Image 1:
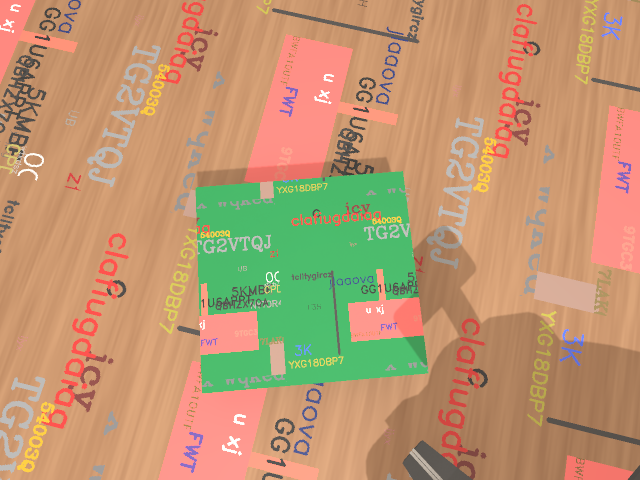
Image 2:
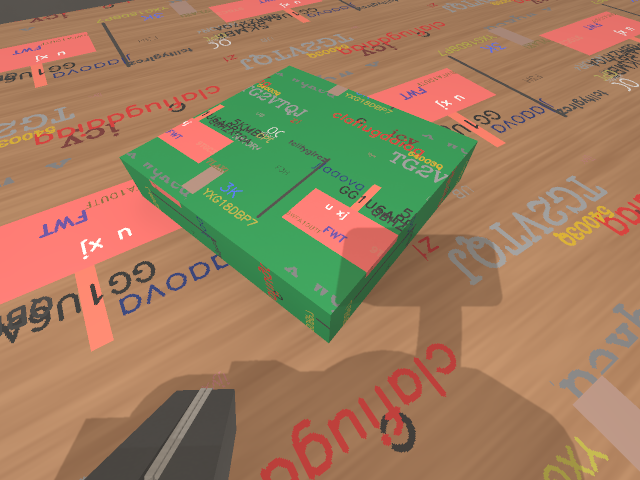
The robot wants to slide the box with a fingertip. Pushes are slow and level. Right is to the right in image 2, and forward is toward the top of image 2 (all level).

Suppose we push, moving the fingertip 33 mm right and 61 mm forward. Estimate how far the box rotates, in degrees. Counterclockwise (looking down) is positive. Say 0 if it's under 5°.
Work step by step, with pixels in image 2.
The push goes from (208, 407) to (328, 228).
In image 2, it goes mostly up.
The center of mass is at (304, 169). Projected to the push's height, it's at (303, 159).
The push's line passes right of the center of mass.
Pushing up, right of the center of mass, turns it counterclockwise.
Answer: 16
